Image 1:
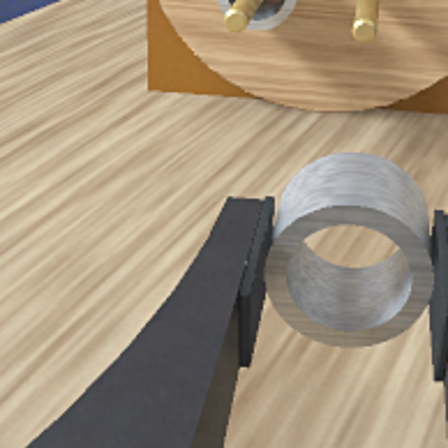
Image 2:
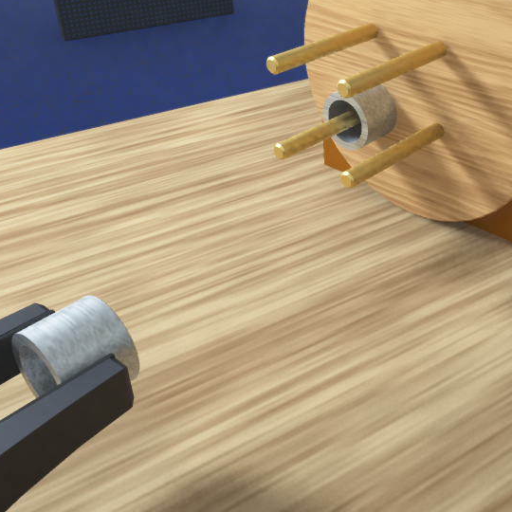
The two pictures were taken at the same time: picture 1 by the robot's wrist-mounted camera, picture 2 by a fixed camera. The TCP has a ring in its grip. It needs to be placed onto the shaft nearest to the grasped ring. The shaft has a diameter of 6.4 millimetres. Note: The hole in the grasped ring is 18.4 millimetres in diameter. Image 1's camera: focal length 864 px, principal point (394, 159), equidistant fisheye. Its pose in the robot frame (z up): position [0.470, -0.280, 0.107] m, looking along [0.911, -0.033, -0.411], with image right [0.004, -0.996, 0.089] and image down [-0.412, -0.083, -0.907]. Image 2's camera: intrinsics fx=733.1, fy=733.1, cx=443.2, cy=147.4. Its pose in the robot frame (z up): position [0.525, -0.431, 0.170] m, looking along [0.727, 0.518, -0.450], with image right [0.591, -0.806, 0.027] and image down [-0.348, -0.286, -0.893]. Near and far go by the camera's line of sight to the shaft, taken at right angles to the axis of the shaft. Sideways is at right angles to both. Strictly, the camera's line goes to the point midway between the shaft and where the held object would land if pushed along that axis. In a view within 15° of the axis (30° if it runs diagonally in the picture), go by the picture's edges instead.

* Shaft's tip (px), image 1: (364, 31)
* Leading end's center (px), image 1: (353, 220)
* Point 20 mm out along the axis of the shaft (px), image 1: (361, 55)
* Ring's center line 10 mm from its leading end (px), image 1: (351, 251)
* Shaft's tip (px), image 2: (345, 181)
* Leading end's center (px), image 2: (110, 337)
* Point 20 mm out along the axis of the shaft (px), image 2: (303, 204)
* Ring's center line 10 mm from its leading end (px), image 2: (73, 359)
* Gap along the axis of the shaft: 90 mm
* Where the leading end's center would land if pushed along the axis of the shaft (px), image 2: (350, 197)
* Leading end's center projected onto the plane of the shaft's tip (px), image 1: (369, 54)
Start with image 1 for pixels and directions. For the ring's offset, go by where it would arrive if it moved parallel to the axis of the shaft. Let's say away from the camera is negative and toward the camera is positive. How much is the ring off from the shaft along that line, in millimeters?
-6 mm
